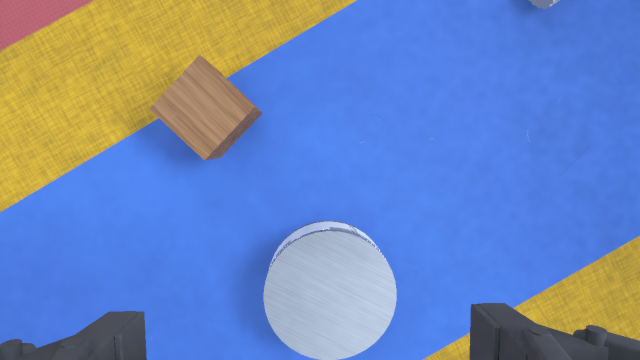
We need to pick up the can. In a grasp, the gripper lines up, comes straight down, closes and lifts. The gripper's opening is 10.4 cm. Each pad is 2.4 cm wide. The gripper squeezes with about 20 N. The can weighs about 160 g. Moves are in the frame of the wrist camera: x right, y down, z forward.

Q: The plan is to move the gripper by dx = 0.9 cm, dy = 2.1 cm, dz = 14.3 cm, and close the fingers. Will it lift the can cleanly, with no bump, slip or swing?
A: Yes

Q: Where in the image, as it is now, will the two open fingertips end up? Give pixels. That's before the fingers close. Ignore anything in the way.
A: [252, 289] and [404, 285]

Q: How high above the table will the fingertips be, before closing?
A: 1.5 cm
